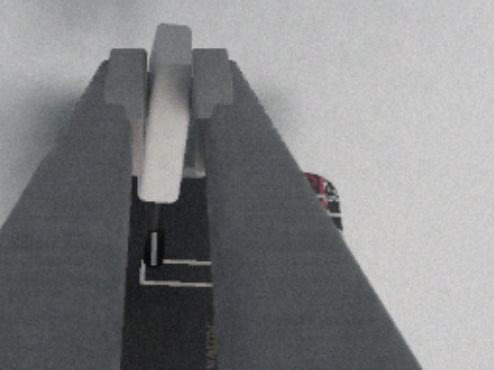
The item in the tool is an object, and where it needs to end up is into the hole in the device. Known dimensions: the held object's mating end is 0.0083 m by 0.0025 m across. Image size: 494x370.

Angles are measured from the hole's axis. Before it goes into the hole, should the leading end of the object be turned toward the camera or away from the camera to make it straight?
away

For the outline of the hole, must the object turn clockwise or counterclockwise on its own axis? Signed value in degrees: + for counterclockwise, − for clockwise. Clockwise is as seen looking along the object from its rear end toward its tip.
-2

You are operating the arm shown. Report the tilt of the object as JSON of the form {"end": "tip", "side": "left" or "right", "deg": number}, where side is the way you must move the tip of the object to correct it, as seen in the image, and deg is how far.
{"end": "tip", "side": "right", "deg": 5}

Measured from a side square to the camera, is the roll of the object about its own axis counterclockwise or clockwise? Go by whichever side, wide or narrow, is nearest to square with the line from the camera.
Counterclockwise

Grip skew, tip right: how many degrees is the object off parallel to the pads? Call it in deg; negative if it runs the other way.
-6

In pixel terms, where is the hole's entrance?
x=154, y=245

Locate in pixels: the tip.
x=153, y=212

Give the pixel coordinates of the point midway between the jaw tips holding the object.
x=168, y=71

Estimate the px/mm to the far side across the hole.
5.0

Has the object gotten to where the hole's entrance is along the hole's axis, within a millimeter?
No

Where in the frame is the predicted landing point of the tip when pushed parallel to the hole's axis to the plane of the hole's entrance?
x=152, y=249

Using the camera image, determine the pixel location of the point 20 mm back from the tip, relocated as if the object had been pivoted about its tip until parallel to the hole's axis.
x=154, y=115
